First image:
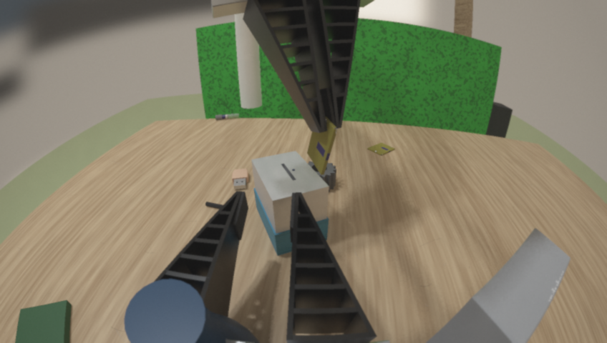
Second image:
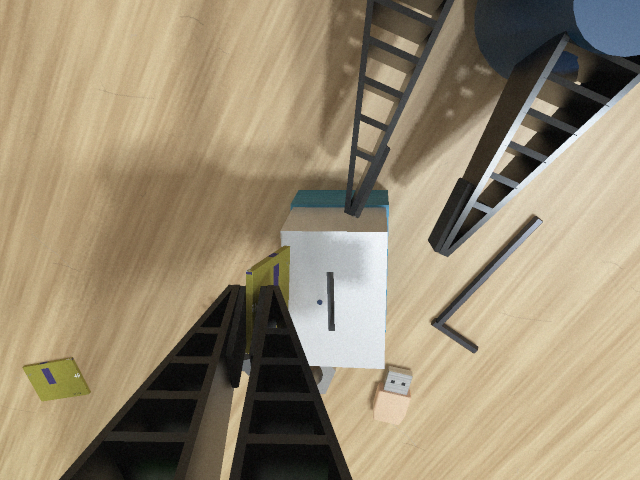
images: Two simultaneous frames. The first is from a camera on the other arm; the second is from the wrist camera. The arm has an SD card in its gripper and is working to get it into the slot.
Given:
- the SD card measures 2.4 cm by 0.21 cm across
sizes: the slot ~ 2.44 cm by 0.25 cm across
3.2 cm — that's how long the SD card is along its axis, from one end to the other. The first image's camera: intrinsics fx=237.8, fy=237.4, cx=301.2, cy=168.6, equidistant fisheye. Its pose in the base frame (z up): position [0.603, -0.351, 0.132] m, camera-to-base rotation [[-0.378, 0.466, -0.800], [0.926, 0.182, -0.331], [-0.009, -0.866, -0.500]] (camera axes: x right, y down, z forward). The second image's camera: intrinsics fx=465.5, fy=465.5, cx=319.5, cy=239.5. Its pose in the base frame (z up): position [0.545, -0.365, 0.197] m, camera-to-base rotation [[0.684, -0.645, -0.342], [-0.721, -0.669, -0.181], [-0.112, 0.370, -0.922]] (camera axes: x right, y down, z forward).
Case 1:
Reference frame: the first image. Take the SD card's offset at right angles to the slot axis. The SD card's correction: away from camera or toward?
Away from the camera.
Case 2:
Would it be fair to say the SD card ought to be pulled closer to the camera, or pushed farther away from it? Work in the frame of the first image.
pushed
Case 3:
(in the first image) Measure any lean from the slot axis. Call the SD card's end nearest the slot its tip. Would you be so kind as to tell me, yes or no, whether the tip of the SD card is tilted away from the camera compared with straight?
Yes
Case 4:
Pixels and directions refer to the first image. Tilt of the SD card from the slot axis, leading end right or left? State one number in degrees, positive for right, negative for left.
-11
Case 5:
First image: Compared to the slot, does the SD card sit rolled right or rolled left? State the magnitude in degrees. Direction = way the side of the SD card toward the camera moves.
2 deg left
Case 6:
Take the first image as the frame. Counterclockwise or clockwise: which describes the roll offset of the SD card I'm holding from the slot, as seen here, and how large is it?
Clockwise, 2°.
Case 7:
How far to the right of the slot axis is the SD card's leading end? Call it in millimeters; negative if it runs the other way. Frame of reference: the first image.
18.0
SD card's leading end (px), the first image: (314, 163)
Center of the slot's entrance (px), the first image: (288, 171)
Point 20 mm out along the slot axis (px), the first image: (287, 145)
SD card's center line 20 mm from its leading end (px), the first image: (322, 136)
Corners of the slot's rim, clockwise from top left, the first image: (280, 164), (283, 163), (296, 179), (292, 180)
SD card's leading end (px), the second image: (286, 280)
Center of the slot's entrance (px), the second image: (330, 302)
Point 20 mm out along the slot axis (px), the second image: (325, 332)
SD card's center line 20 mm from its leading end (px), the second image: (264, 299)
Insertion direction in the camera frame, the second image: [0.11, -0.37, 0.92]
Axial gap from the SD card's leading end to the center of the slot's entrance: 10.0 mm
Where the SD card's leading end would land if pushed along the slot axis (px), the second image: (291, 267)
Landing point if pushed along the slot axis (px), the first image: (314, 176)
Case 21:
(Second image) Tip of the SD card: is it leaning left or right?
Right.
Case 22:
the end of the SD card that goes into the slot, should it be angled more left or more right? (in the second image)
left
